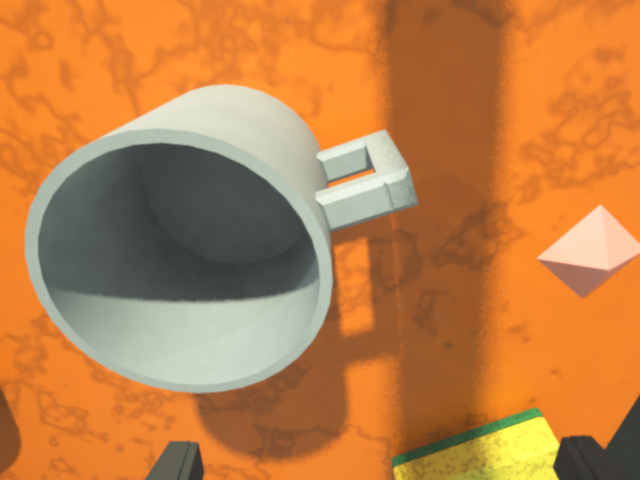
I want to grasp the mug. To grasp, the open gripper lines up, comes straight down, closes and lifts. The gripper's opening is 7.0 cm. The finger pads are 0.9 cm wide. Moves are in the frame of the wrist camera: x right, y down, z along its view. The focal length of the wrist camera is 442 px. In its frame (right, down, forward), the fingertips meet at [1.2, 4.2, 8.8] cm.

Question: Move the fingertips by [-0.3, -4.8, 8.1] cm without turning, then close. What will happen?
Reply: It's held firmly, and lifts cleanly.

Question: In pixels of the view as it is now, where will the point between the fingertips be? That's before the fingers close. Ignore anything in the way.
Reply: [341, 225]

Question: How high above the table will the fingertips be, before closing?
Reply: 3.8 cm
